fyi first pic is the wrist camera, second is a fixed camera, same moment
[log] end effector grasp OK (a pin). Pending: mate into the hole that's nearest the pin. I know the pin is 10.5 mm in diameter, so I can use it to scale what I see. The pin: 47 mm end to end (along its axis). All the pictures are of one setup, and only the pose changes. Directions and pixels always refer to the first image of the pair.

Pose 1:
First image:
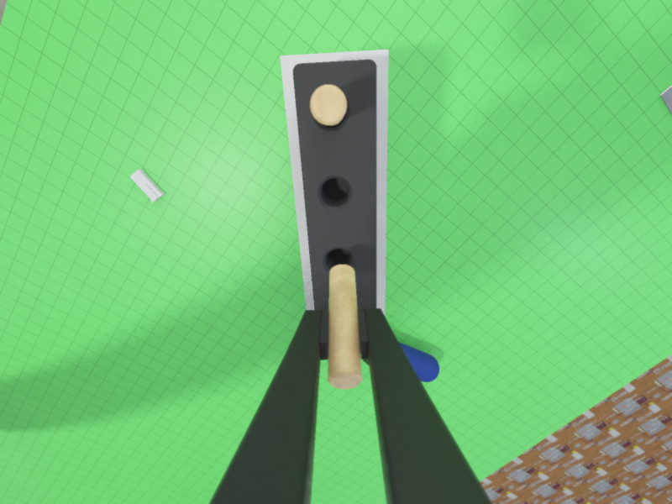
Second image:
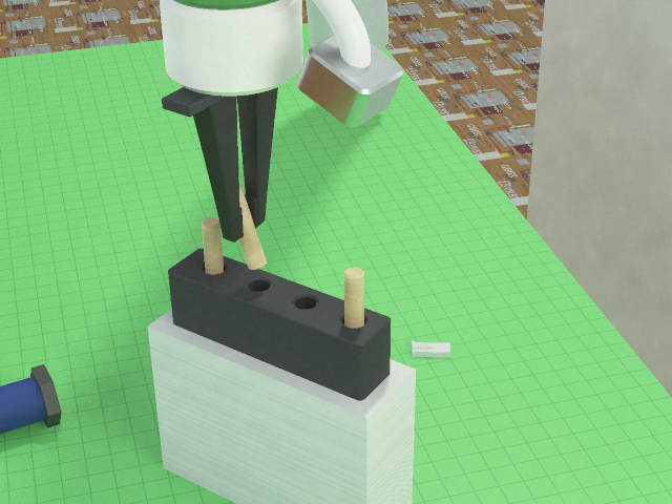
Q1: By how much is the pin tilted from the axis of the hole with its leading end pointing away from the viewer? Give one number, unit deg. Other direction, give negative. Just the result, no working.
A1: -19
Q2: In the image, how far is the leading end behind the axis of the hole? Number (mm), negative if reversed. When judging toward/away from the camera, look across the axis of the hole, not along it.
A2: -1.2
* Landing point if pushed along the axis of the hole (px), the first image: (341, 259)
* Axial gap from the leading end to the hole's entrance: 12.9 mm

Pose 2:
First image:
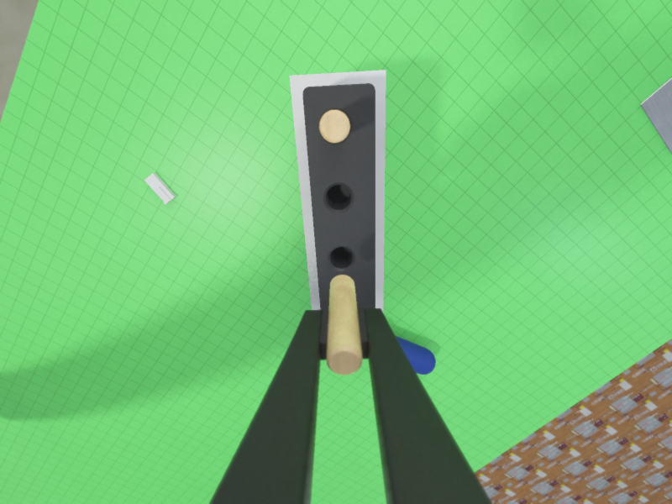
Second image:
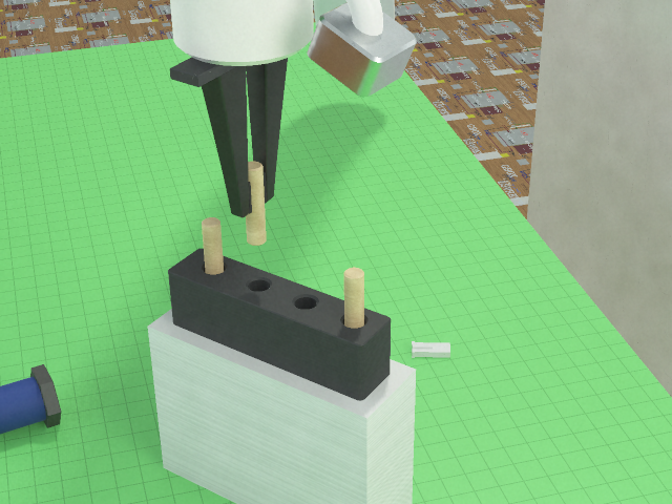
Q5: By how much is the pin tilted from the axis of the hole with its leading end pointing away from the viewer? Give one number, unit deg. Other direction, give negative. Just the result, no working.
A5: 0
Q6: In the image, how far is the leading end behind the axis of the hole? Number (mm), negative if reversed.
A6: 0.0
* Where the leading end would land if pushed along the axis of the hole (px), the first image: (341, 258)
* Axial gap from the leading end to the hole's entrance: 27.6 mm

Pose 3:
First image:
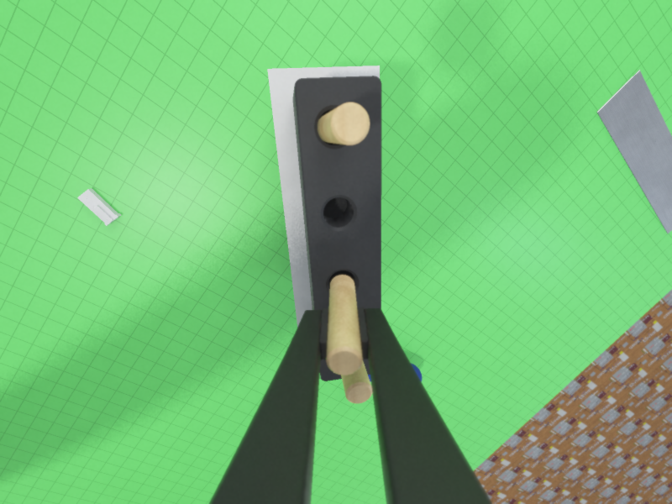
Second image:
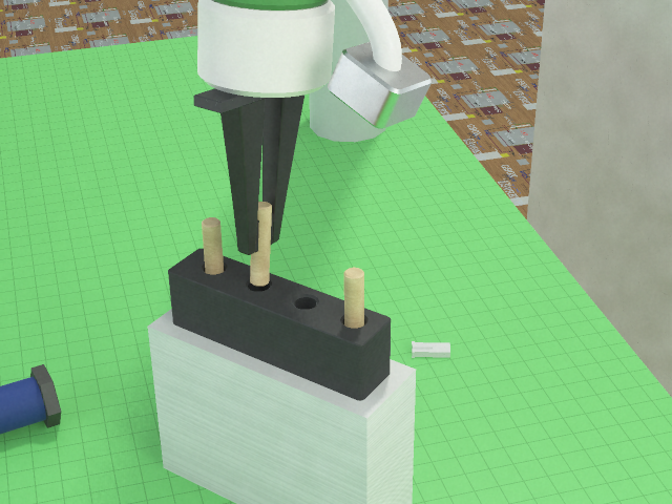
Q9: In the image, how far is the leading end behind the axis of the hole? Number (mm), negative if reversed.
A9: -0.3
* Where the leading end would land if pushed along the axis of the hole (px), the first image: (341, 284)
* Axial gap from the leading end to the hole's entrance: 0.8 mm

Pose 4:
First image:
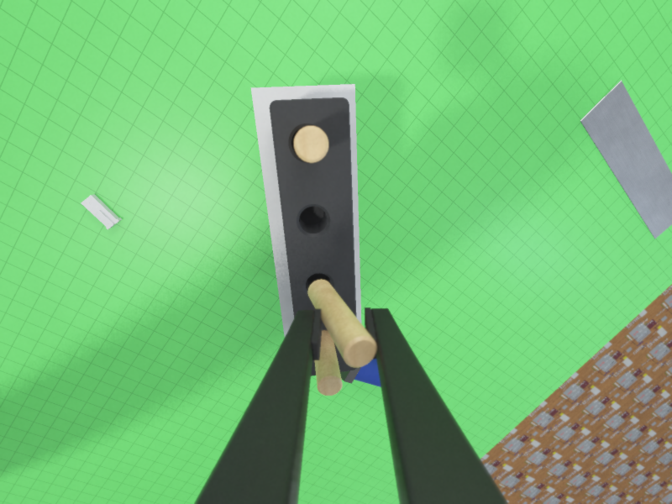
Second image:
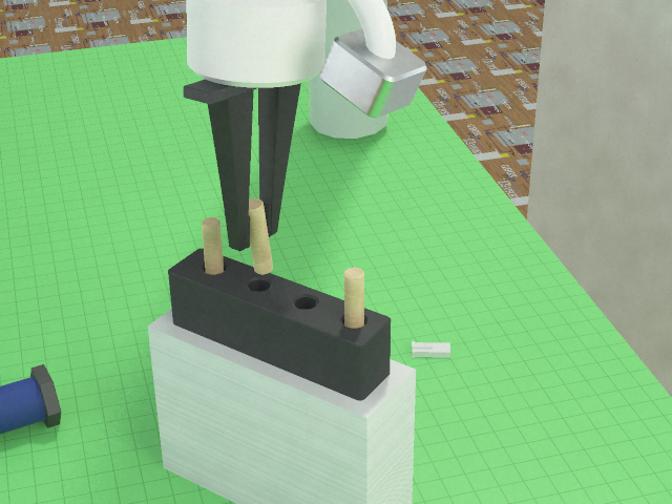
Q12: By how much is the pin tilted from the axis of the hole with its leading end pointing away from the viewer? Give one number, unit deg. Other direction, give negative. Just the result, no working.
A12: 2
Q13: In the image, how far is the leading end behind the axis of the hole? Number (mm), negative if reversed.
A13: -3.7
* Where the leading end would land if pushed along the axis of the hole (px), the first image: (317, 279)
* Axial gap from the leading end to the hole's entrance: 11.1 mm

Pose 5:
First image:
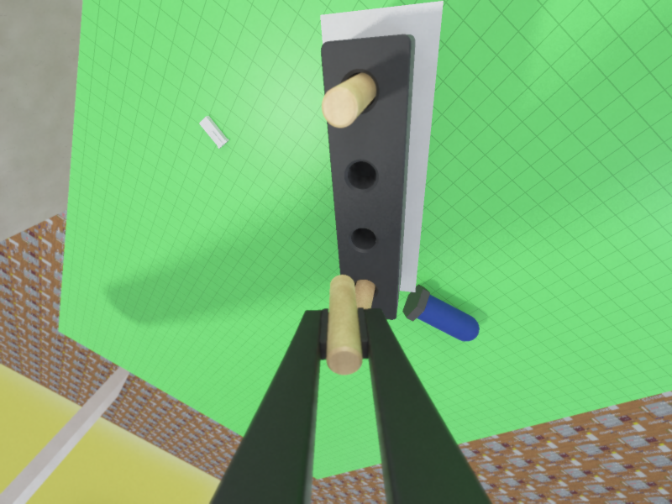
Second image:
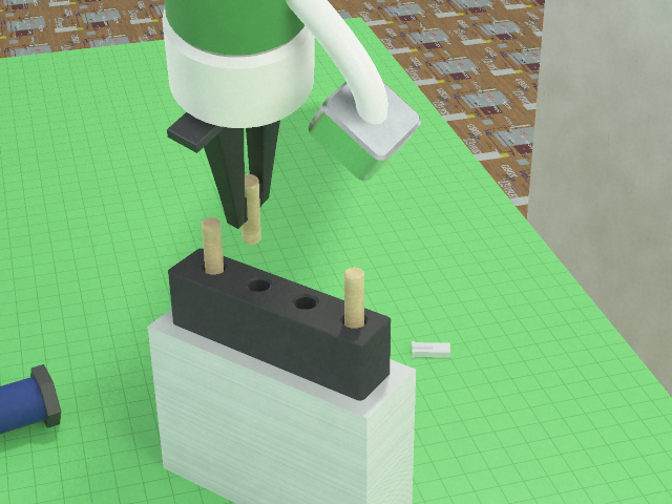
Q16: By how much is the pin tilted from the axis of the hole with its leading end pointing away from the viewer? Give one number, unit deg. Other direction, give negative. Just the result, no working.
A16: 16
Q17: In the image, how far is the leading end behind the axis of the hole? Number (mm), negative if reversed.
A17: 8.5
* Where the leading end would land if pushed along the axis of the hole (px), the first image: (353, 252)
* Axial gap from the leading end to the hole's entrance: 24.7 mm
